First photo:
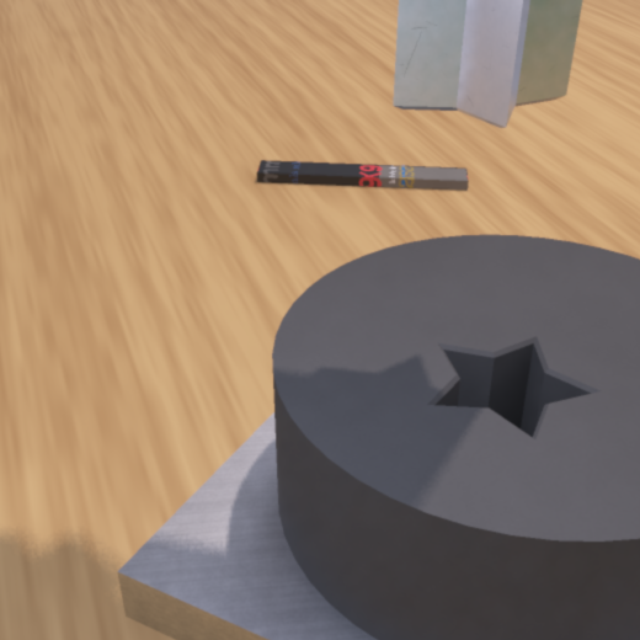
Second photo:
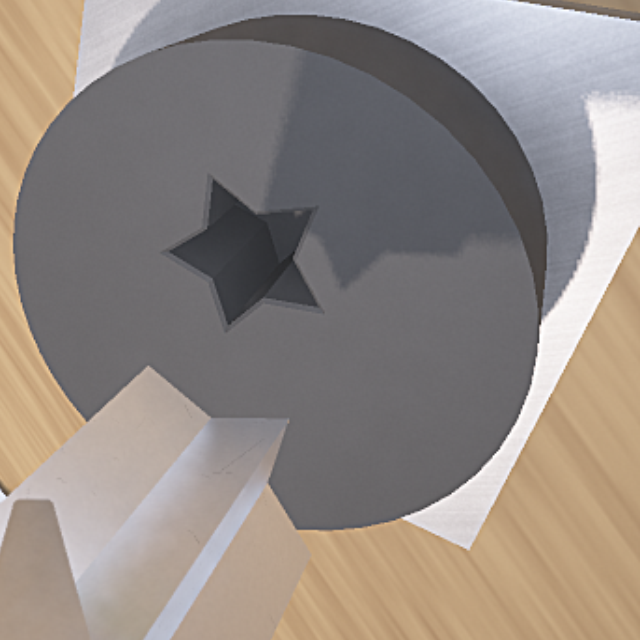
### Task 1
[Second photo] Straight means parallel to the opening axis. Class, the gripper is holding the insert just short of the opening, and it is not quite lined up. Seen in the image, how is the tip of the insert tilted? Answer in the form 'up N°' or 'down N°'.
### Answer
down 2.5°
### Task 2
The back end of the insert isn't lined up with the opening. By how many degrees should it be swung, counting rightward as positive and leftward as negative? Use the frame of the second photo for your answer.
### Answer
+1.6°
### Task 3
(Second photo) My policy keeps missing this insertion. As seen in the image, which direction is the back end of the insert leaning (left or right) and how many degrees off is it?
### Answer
Left, 1.6 degrees
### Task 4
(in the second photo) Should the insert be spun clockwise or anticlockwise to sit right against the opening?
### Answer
clockwise
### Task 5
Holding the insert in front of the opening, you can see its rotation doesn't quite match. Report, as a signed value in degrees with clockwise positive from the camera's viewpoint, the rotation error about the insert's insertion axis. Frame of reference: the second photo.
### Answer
-5.5 degrees
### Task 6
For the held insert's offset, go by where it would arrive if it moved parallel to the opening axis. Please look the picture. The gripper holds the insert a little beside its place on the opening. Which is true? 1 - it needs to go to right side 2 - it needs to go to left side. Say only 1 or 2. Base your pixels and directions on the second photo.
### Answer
2
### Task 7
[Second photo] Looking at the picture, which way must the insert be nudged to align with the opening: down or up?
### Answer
Up
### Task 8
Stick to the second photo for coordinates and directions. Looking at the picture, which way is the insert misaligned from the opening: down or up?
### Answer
Down
